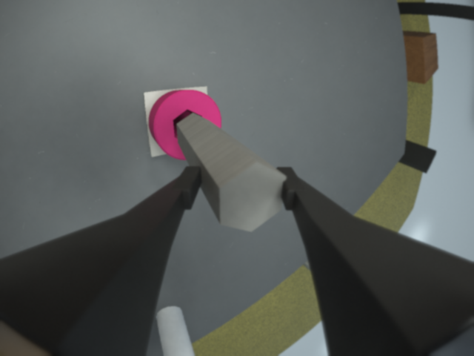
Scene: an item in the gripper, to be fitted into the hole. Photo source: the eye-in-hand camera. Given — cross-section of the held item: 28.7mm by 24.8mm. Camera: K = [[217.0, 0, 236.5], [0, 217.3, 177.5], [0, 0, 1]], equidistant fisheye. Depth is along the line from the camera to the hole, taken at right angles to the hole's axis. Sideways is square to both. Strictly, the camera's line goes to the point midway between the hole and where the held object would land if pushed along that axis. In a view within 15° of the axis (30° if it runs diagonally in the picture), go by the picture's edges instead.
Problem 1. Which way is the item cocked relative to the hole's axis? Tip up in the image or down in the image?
up
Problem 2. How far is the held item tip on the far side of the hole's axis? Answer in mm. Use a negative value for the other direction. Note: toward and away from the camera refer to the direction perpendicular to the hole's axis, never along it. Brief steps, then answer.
Tip at (193, 131), hole at (188, 126)
Gap along the axis ≈ 22.5 mm
Pushed straight in, it lands at (185, 127)
Its miss has a component of 2.8 px closer to the camera
Scale that way ≈ 1.12 px/mm
Offset = 2.8 / 1.12 = 2.5 mm
=> -2.5
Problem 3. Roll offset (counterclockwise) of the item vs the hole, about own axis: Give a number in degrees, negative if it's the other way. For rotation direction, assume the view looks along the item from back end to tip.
-1
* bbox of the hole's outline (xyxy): [173, 110, 203, 142]
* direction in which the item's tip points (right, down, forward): [-0.38, -0.43, 0.82]
